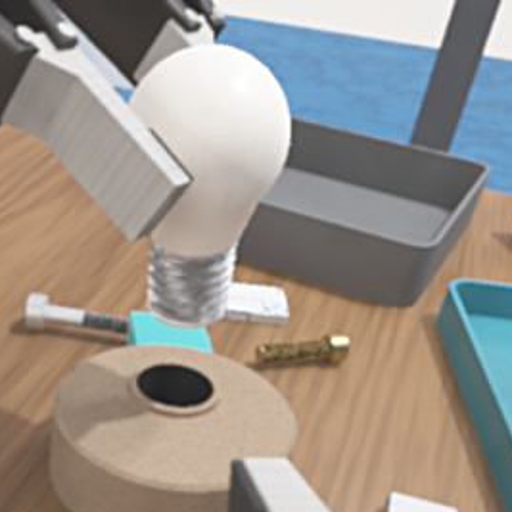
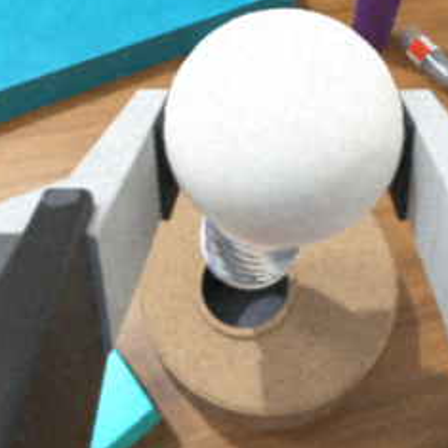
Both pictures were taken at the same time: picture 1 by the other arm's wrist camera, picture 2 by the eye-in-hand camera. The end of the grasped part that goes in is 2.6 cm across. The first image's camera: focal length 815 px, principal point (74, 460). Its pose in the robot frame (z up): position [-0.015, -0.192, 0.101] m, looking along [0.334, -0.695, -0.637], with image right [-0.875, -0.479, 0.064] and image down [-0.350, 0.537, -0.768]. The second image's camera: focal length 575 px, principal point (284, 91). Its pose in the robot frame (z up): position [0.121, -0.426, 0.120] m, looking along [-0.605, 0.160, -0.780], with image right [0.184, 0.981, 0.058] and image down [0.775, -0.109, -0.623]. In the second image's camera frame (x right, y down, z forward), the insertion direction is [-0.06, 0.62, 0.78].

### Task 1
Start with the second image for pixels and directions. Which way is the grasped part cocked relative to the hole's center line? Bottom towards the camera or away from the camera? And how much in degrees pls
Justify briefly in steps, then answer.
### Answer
Bottom at (248, 243)
50 mm back along its center line: (280, 139)
If it were straight, that would be at (251, 138)
The difference has a component of 0.1 px towards the camera
At about 4.2 px/mm, that's 0.1 / 4.2 = 0.0 mm
Its top leans asin(0.0 / 50) = 0° that way
So: 0°
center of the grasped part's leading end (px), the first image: (186, 307)
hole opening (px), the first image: (175, 384)
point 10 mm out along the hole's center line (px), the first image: (179, 360)
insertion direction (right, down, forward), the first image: [-0.06, 0.77, 0.64]
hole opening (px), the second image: (245, 283)
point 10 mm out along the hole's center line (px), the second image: (245, 270)
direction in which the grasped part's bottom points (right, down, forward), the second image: [-0.17, 0.62, 0.77]
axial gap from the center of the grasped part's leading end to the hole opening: 30.2 mm
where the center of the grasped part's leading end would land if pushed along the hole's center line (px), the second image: (247, 284)
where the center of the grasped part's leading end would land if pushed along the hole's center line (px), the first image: (172, 385)
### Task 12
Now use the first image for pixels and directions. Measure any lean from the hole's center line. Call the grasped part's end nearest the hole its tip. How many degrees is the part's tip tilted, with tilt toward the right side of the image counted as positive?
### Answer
3°
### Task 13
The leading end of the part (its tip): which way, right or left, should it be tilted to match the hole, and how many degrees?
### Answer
Left, 3°
